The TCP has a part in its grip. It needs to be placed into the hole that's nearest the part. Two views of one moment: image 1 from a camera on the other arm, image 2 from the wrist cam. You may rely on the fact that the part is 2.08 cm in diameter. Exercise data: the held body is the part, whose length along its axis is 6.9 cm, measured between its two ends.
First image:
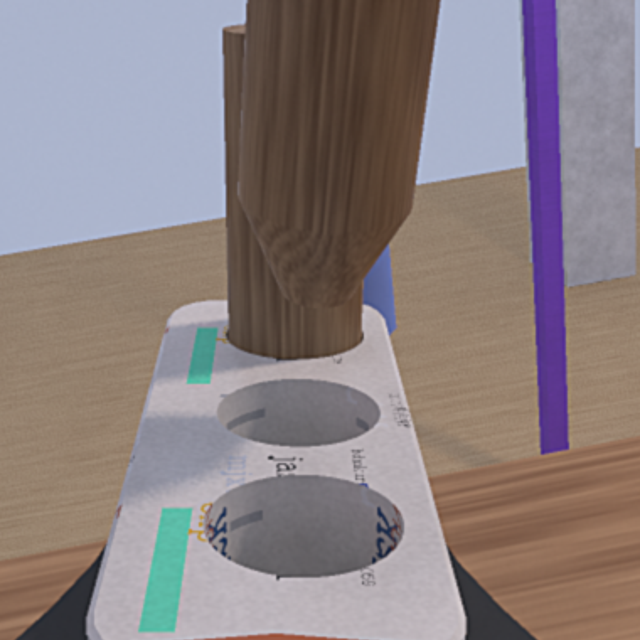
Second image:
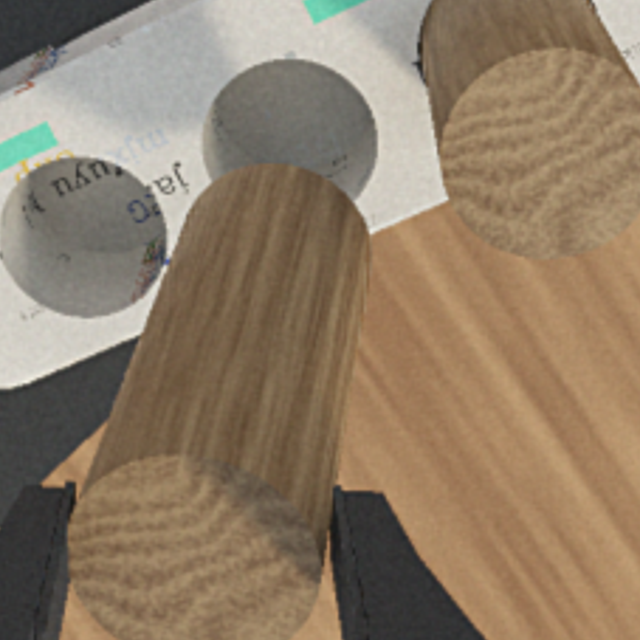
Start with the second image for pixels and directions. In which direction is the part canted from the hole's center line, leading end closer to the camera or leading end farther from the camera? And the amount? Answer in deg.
Closer, 7°

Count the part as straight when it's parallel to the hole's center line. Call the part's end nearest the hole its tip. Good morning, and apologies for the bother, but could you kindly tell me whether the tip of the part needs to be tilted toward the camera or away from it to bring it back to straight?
Away

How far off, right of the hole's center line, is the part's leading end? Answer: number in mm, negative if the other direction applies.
+0.6

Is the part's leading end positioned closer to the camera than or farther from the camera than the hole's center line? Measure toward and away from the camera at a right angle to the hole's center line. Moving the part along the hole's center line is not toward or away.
Farther

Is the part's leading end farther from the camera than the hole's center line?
Yes

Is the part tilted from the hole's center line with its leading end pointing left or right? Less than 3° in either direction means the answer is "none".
Right
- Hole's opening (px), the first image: [298, 410]
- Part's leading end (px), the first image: [316, 292]
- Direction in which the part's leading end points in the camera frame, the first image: [-0.06, 0.85, 0.52]
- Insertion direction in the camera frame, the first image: [0.00, 0.91, 0.41]
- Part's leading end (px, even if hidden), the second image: [288, 203]
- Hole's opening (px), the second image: [289, 144]
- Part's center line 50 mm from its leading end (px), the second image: [225, 437]
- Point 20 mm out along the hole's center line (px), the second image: [284, 196]
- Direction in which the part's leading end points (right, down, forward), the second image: [0.16, -0.46, 0.87]
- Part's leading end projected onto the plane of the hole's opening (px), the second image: [292, 161]
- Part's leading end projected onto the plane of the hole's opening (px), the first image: [314, 412]
